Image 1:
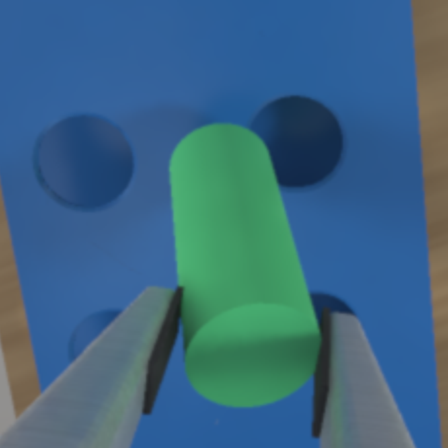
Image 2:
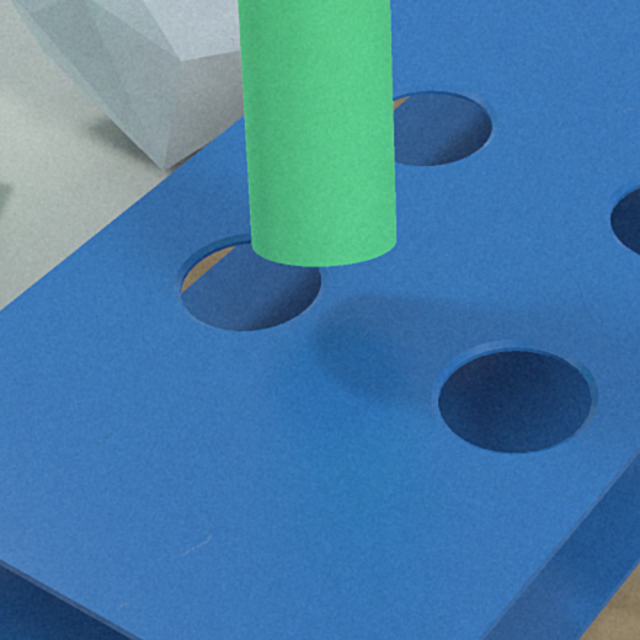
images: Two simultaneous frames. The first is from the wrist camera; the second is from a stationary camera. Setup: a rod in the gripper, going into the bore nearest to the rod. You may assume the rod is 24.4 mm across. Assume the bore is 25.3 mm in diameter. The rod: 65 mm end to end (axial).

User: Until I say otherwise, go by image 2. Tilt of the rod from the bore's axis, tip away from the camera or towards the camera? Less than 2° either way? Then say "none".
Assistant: towards

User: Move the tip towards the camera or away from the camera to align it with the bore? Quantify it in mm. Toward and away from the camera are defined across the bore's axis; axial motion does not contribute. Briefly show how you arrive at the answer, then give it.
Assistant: Image 2: tip at (324, 241), bore at (250, 280)
Image 1: tip at (220, 167), bore at (295, 143)
Let g be the gap along the axis, d the offset away from image 2's camera, and s the offset to the right in image 2
s ≈ 13.5 mm
In image 2 it looks 4.9 mm out along the axis: 0.77 g + 0.64 d - 0.02 s = 4.9
In image 1 it looks -17.3 mm across the axis (right is positive): 0.82 d - 0.57 s = -17.3
Solving: g = 16.5 mm, d = -11.7 mm
Answer: away, 11.7 mm

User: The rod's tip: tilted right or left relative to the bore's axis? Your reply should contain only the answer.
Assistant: left

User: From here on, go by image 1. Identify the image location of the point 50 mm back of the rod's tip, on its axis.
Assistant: (244, 301)

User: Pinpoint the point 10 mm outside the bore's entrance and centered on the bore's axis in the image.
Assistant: (294, 153)

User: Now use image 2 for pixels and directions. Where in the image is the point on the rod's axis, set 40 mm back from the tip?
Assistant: (314, 5)

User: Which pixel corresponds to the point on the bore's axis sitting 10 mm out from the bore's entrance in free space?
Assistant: (244, 236)

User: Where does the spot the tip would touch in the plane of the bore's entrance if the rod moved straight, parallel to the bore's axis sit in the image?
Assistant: (331, 314)

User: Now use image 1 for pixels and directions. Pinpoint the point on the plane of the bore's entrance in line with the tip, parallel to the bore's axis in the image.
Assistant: (228, 150)

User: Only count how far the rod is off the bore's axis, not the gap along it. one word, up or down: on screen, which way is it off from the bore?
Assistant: down

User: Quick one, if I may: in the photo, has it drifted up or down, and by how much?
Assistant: Down, 1.9 mm
